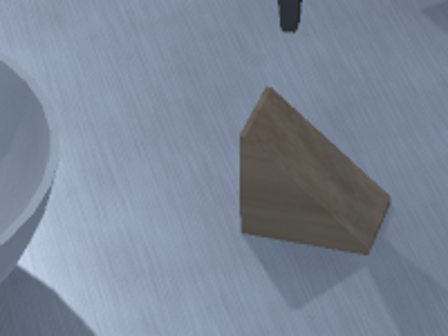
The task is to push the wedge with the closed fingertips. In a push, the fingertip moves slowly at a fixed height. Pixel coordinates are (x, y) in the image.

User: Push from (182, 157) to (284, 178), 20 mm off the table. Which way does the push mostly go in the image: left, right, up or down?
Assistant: right

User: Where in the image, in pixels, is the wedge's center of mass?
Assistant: (298, 182)

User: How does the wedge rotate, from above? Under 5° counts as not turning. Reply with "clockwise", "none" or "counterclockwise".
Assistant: counterclockwise
